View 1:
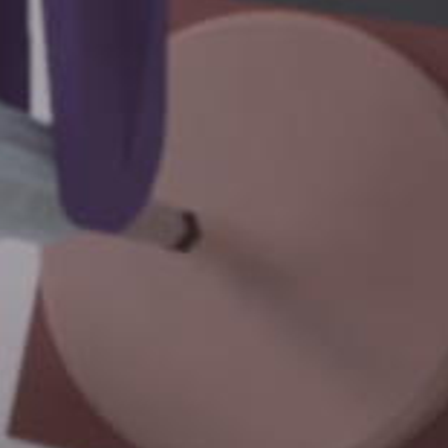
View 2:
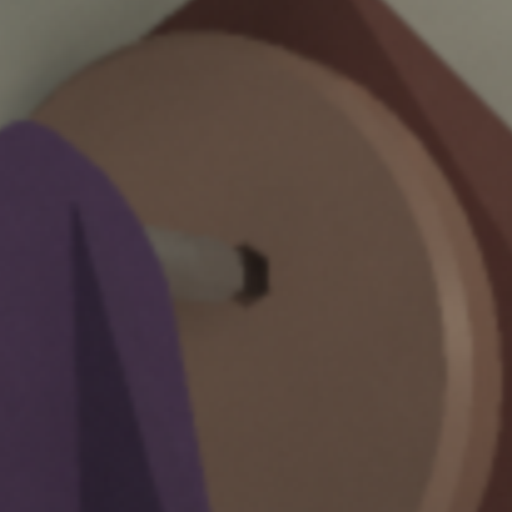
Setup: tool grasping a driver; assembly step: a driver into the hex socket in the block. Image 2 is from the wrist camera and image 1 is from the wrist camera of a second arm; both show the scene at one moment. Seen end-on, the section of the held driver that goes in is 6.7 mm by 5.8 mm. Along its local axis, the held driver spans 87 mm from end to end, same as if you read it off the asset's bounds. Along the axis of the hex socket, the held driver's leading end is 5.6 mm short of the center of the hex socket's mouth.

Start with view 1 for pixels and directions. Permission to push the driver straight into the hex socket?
Yes. It's lined up and straight, so slide it straight in.
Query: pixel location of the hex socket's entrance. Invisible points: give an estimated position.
(180, 231)
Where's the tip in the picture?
(165, 226)
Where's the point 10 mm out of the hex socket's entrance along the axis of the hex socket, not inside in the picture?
(155, 223)
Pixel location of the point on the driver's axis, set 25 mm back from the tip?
(98, 205)
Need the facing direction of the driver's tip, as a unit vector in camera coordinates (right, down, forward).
[0.42, 0.16, 0.89]
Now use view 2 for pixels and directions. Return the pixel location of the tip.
(221, 271)
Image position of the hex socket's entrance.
(244, 275)
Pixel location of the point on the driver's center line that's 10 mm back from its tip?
(174, 264)
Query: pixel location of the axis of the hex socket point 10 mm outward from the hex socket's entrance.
(200, 268)
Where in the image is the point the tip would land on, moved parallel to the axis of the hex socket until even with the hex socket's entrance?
(246, 274)
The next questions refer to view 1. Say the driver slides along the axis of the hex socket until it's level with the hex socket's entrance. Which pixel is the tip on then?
(179, 230)
